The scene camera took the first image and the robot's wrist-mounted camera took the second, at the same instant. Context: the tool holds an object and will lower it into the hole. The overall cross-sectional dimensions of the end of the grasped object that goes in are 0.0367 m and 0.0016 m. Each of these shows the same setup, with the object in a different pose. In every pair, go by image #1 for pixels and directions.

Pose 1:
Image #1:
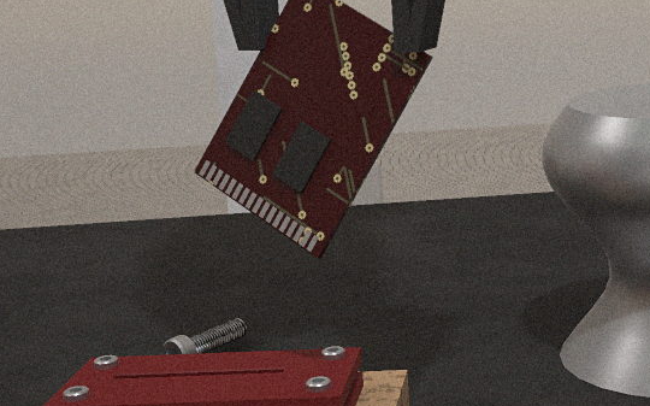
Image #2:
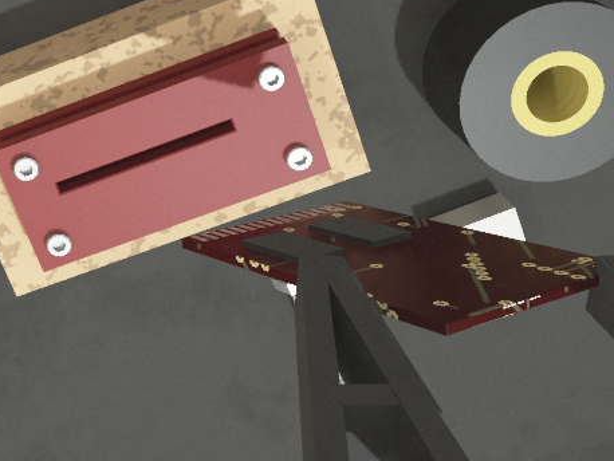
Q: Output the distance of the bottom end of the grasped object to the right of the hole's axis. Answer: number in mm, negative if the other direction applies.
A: 14.8
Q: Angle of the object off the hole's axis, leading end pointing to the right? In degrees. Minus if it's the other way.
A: -32
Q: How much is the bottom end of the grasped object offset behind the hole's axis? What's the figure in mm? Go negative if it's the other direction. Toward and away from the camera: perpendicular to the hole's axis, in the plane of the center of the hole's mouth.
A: -4.8
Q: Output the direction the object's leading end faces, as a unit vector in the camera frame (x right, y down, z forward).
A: [-0.49, 0.87, 0.05]

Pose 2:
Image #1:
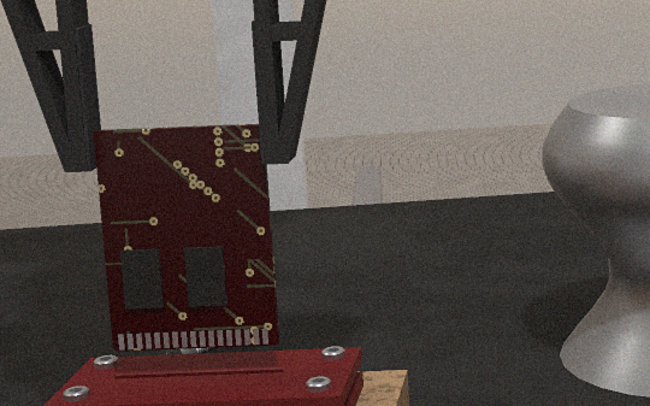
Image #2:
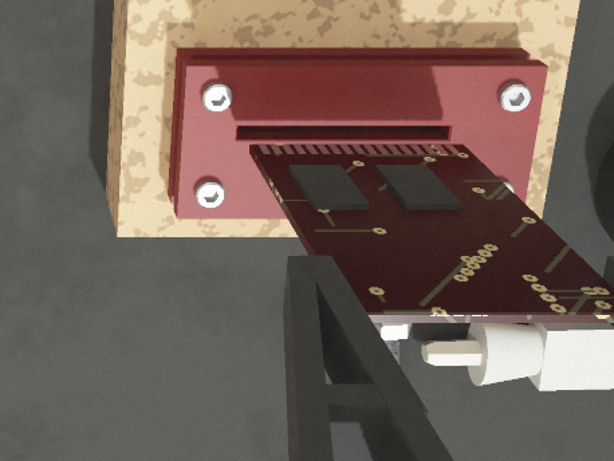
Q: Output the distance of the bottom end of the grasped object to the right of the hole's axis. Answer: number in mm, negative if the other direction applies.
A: 0.0
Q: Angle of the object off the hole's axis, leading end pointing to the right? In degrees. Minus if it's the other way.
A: 0
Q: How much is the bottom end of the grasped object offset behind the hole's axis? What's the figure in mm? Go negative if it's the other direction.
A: 0.0
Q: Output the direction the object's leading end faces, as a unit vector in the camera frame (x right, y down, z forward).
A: [0.04, 0.99, 0.14]

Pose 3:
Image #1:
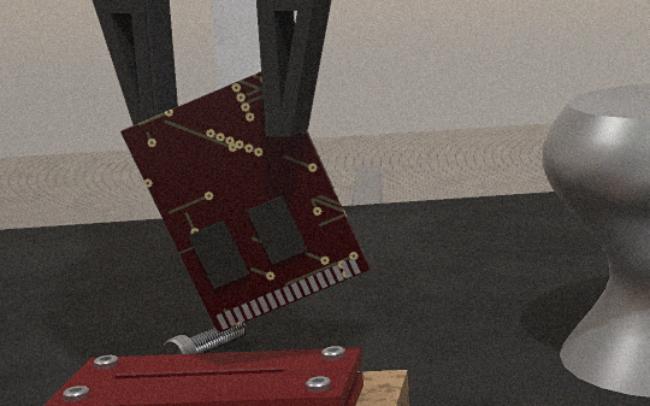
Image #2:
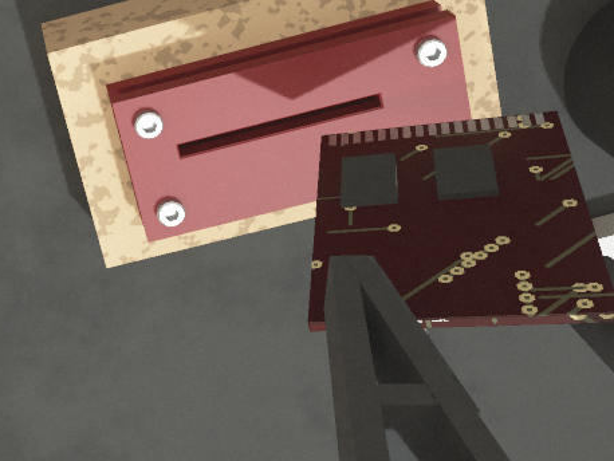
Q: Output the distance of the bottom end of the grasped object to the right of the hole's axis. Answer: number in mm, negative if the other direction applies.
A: 21.8
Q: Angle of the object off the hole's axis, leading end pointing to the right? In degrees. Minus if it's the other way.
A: 20
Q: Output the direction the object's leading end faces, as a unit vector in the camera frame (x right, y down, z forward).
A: [0.39, 0.91, 0.16]

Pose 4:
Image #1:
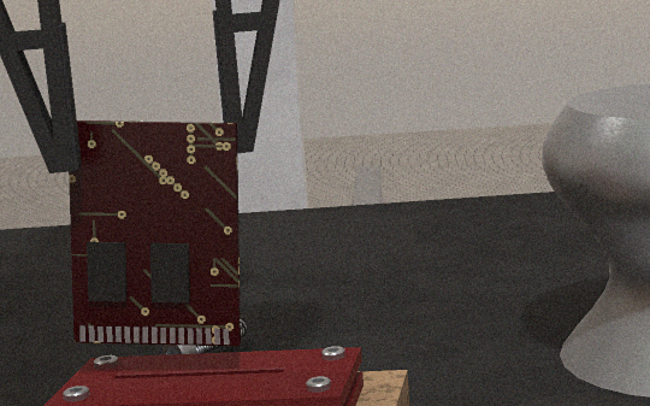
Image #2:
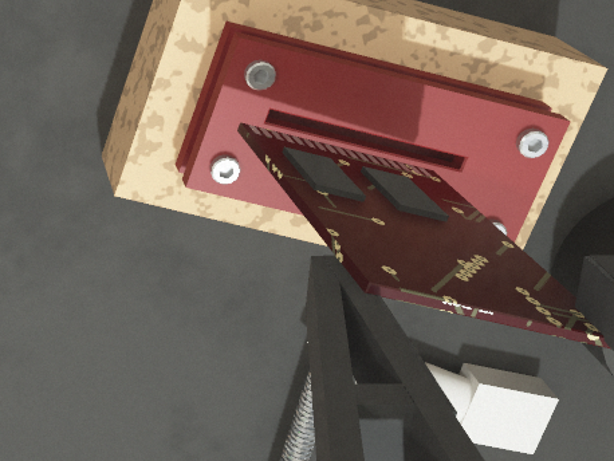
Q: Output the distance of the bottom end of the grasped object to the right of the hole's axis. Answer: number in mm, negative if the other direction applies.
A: -8.3
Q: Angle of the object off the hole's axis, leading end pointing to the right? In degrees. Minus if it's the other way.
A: -3
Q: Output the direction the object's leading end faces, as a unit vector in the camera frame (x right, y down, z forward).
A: [-0.01, 0.99, 0.12]
